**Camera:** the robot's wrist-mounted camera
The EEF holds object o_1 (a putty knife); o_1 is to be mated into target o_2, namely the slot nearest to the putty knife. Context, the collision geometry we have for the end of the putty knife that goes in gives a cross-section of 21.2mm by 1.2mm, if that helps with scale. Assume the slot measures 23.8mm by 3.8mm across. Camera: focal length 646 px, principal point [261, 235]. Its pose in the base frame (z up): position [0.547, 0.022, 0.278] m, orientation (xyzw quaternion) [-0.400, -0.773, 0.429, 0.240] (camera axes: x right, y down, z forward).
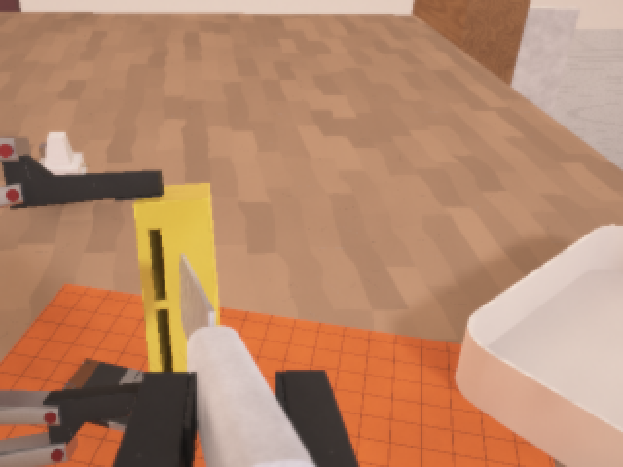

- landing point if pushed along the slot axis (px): [183, 272]

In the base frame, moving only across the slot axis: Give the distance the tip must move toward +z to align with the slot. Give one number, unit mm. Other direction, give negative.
2.3
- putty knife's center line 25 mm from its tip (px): [188, 303]

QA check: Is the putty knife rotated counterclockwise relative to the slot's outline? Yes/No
No

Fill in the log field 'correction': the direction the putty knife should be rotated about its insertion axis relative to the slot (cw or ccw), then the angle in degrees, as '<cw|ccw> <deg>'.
ccw 4

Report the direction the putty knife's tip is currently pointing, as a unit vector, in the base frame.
[-0.63, -0.67, -0.38]
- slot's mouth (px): [157, 265]
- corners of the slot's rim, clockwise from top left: [148, 230], [160, 229], [166, 300], [155, 300]

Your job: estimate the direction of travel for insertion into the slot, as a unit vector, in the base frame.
[-0.73, -0.57, -0.37]
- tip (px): [180, 283]

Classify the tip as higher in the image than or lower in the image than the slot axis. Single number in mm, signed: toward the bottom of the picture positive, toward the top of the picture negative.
2.4

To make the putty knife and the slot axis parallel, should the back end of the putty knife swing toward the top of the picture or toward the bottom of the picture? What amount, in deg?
down, 1 deg
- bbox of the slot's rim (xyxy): [148, 229, 166, 300]
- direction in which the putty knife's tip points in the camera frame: [-0.21, -0.15, 0.97]

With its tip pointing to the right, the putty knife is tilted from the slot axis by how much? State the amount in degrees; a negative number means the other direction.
-8

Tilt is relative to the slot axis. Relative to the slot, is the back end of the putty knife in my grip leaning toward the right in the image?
Yes
